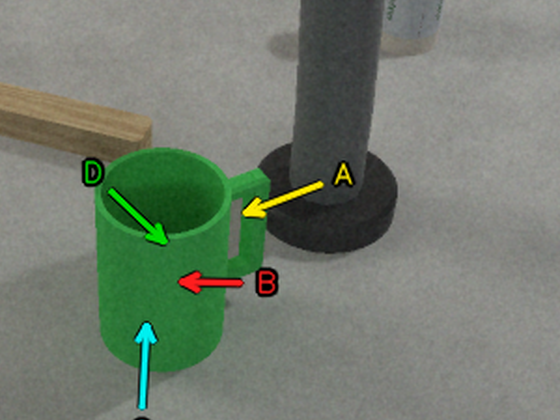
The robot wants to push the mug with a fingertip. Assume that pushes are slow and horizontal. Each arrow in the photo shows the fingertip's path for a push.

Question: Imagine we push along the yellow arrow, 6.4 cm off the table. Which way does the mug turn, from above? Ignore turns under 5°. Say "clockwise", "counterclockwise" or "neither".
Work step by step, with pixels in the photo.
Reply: The push goes from [320, 184] to [246, 212].
In the photo, it goes mostly left.
The center of mass is at [172, 265]. Projected to the push's height, it's at [172, 240].
The push's line passes through the center of mass.
Pushing left, through the center of mass, slides it with almost no turn.
Answer: neither
